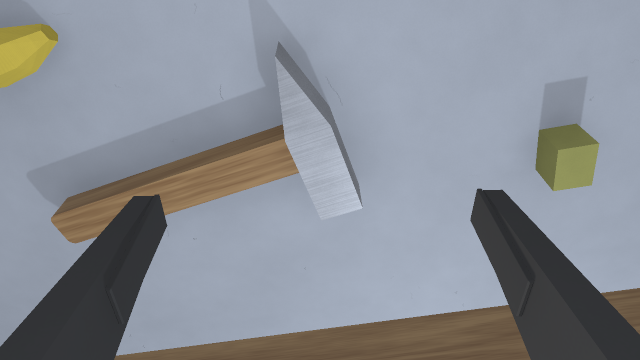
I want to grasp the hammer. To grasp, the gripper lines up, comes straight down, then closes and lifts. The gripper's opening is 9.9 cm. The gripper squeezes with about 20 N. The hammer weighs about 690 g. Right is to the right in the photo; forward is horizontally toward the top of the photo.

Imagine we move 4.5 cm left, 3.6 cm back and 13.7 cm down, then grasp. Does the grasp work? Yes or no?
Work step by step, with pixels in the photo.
Open fingertips: (164, 125) and (323, 122)
Their height above the table: 1.9 cm
Way in: a finger hits the hammer at (324, 139).
Answer: No

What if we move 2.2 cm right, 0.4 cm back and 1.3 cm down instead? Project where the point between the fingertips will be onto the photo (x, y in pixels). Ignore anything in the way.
(382, 193)

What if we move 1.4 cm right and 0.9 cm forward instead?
(363, 184)
